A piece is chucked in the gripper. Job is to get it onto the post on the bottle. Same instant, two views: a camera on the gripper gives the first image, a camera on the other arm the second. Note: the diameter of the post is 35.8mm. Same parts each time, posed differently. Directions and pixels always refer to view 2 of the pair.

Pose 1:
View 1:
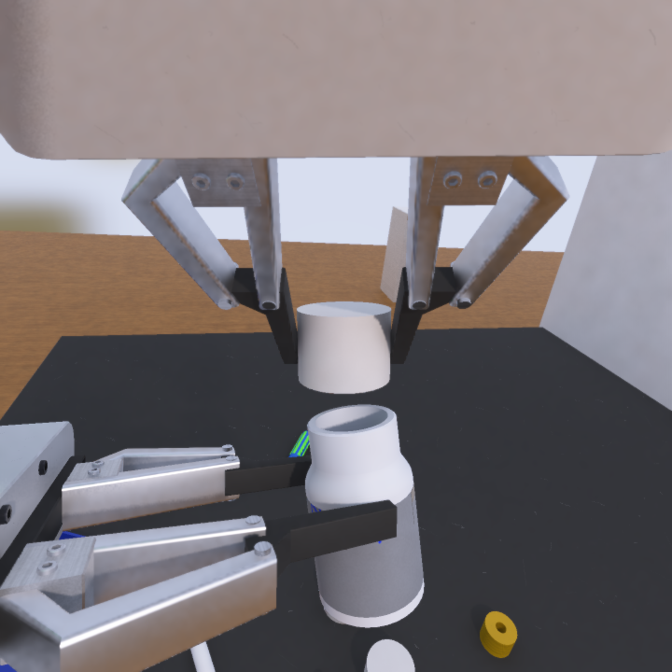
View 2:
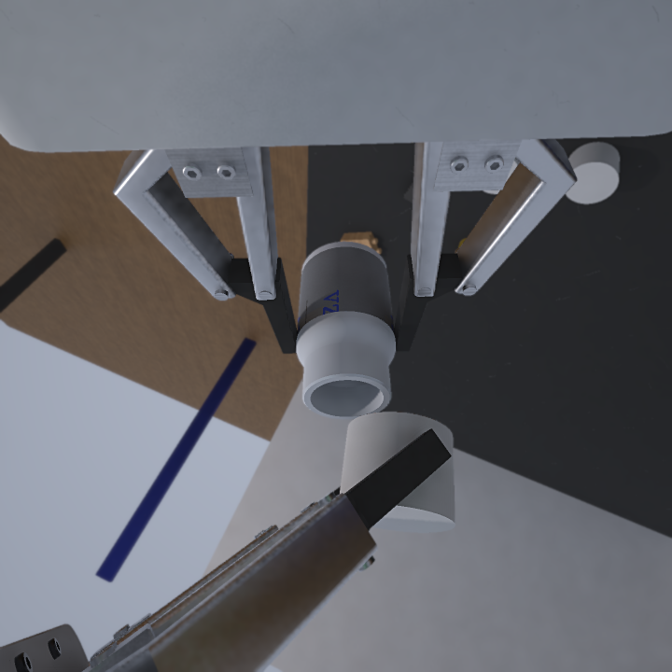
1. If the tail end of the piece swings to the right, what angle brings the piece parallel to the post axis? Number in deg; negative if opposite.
+8

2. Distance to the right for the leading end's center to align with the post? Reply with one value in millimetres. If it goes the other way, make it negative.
-20

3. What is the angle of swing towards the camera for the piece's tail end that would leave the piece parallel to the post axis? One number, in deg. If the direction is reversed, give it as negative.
+3

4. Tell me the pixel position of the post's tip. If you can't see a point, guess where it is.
(346, 399)

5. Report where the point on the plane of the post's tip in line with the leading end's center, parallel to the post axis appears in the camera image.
(396, 406)

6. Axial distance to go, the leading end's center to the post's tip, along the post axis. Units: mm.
12 mm

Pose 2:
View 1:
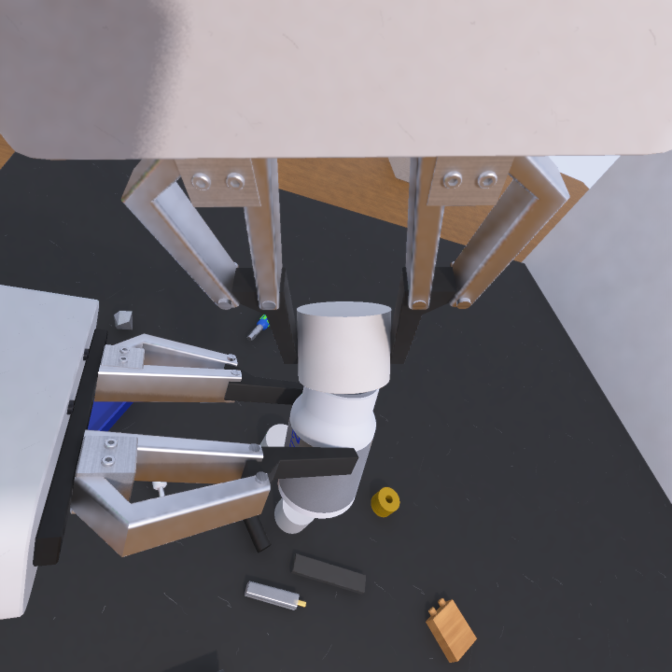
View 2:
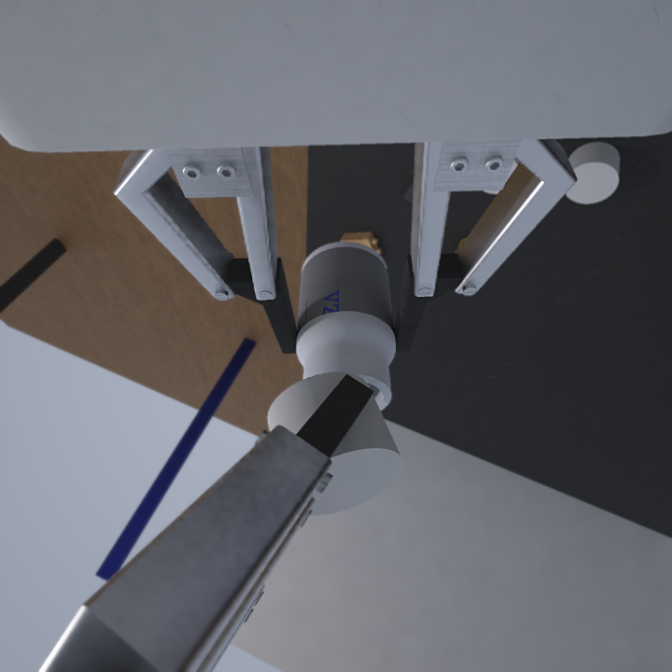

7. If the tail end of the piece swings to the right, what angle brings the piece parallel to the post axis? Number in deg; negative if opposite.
-17

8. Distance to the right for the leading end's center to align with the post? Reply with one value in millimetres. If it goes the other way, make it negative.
+10

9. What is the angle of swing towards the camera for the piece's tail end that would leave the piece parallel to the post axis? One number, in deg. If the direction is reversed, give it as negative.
-7

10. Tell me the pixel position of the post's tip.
(346, 399)

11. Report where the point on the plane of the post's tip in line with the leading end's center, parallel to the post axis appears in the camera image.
(320, 393)

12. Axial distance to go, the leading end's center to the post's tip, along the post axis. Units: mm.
6 mm

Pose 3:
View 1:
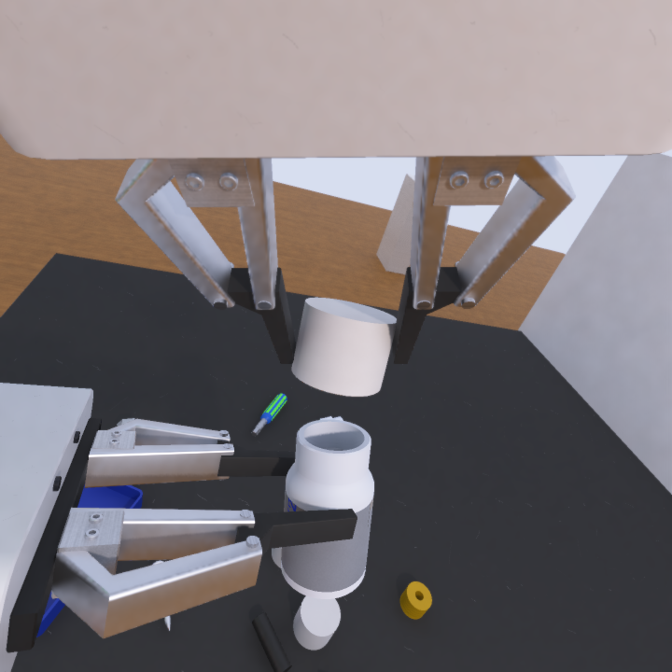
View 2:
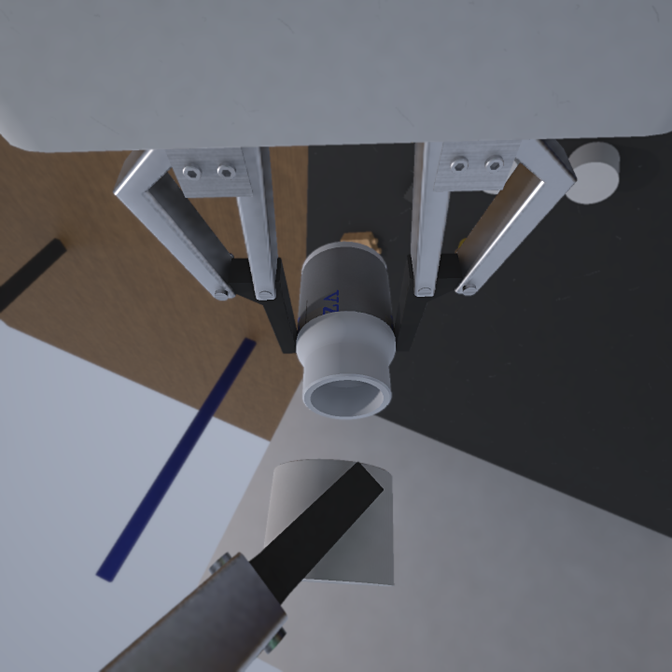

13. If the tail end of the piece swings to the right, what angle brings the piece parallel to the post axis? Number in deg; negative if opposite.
+3

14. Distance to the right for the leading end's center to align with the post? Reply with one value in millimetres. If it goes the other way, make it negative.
+5

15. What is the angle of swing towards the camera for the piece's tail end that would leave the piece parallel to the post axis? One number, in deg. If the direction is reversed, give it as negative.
+7

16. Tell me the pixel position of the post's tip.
(346, 399)

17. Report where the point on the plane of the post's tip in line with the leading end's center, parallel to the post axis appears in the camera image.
(333, 395)

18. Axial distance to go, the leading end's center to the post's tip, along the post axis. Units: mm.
31 mm

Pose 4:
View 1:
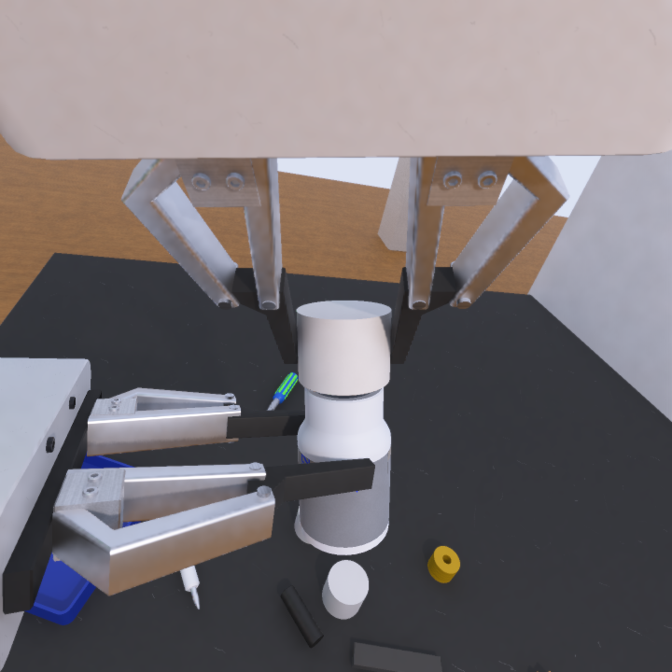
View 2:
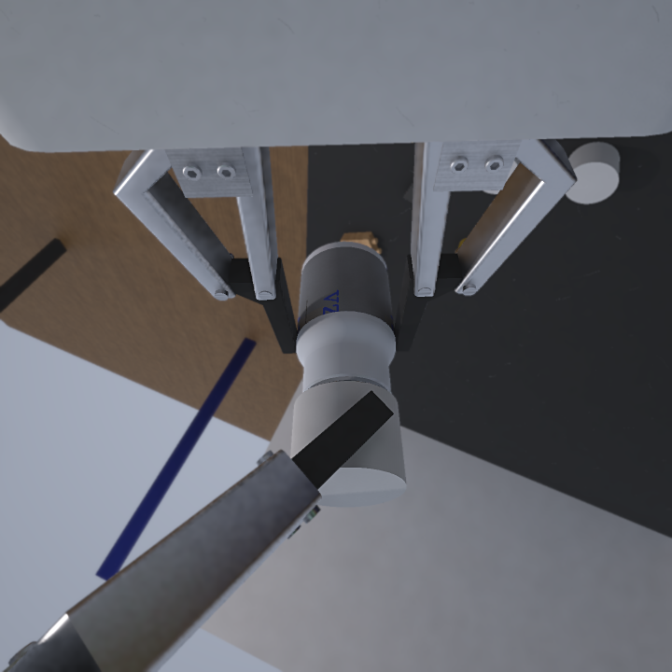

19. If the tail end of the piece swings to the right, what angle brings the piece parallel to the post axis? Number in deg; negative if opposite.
0

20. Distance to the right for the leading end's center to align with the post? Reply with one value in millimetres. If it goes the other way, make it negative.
0

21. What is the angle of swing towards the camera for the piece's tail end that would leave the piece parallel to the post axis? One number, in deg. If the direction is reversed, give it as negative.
0

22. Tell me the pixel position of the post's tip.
(346, 399)

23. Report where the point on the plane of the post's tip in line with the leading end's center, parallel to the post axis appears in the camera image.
(345, 399)

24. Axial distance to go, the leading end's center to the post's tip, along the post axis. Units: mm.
4 mm

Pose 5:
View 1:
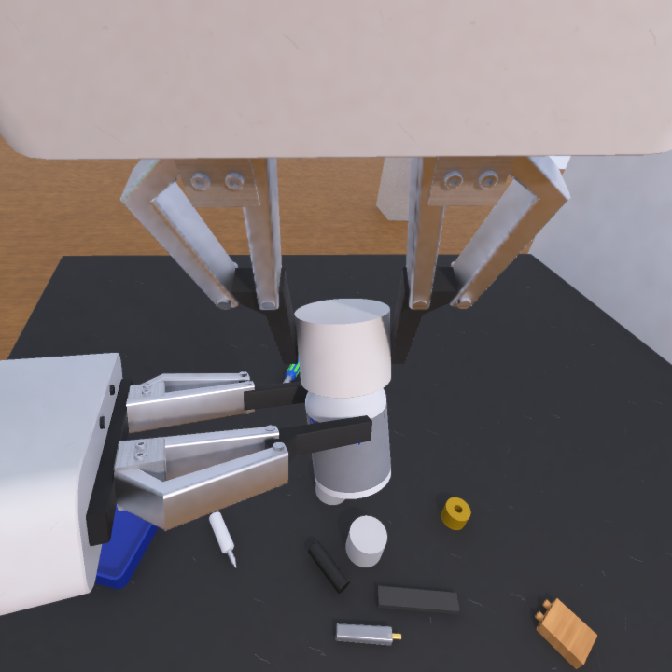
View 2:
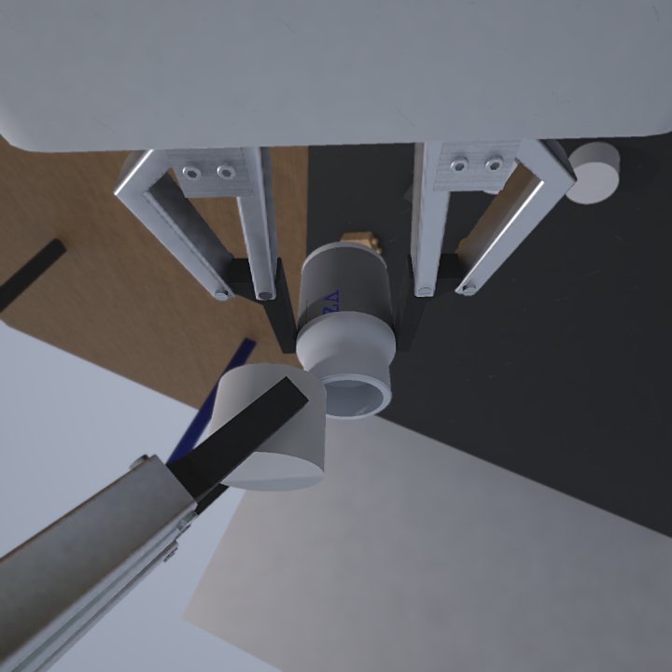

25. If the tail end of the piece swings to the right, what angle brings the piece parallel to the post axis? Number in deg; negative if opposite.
+1

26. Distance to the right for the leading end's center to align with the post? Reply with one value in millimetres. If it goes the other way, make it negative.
+29

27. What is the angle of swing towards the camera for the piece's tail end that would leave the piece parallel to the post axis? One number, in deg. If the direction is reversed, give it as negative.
+2

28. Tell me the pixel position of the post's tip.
(346, 399)

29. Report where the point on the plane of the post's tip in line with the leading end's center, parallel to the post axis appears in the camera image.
(273, 388)

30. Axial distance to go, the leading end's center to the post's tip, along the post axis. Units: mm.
1 mm

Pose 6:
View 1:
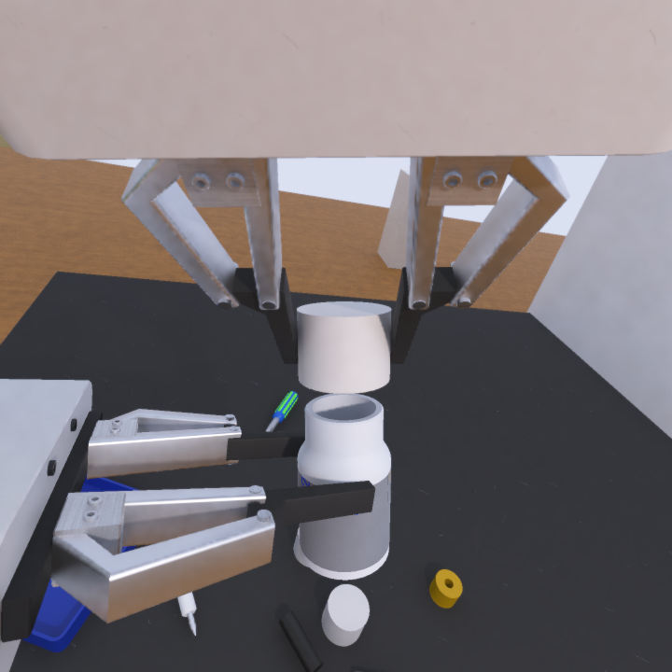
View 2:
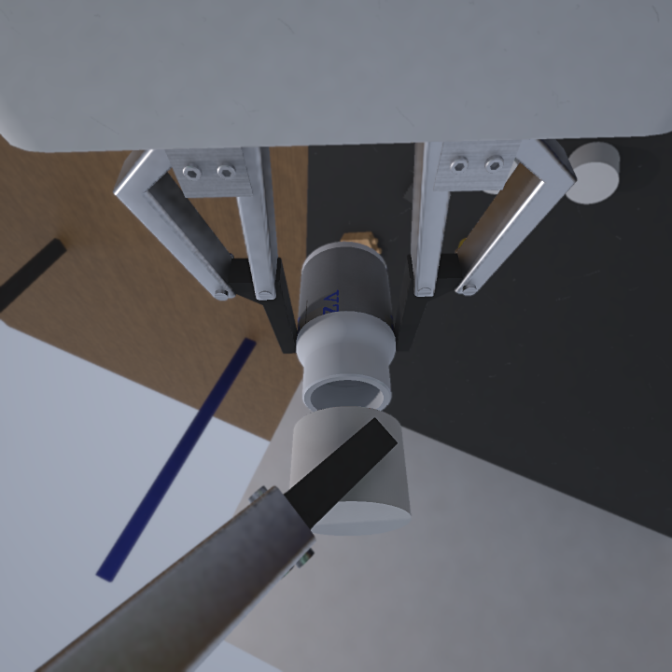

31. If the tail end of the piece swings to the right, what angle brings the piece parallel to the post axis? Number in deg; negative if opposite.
0

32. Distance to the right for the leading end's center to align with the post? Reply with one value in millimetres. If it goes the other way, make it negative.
0

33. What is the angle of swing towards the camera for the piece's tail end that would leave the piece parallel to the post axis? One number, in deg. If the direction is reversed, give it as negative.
0

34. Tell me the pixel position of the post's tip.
(346, 399)

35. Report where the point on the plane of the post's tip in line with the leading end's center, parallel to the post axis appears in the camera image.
(346, 399)

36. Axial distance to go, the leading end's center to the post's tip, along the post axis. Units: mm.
14 mm
